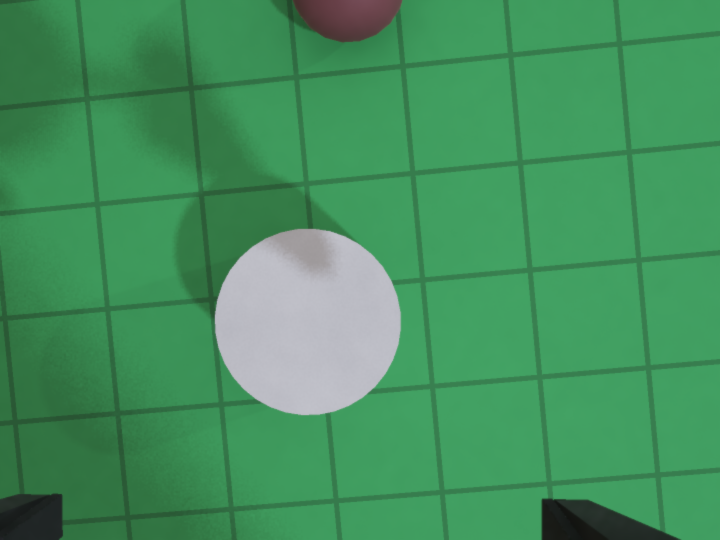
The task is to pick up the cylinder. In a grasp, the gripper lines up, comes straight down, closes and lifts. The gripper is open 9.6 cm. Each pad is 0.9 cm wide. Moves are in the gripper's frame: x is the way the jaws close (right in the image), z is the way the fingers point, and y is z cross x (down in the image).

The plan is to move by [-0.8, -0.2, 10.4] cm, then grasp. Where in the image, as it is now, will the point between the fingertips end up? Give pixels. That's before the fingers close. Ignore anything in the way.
[314, 390]

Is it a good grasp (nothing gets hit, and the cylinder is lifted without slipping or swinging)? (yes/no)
no

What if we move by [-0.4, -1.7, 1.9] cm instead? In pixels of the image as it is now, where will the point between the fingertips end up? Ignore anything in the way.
[291, 407]

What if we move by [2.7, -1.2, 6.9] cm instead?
[414, 385]

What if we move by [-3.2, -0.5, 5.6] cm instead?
[219, 416]

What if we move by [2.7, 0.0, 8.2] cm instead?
[410, 411]

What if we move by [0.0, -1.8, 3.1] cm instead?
[315, 392]

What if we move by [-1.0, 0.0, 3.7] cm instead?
[281, 455]

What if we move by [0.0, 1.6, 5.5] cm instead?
[324, 489]
